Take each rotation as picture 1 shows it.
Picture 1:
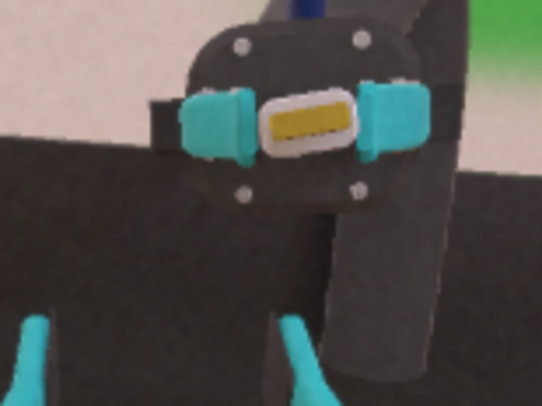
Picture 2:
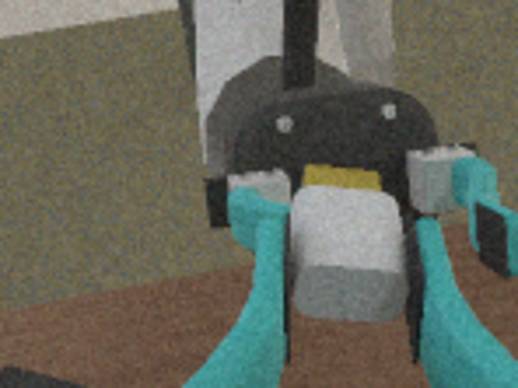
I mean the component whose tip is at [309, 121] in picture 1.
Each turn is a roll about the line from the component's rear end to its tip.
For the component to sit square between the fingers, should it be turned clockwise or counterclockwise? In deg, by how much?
clockwise, 7 deg

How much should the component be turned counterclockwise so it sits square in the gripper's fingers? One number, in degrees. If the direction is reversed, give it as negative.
-7

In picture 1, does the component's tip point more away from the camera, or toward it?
toward
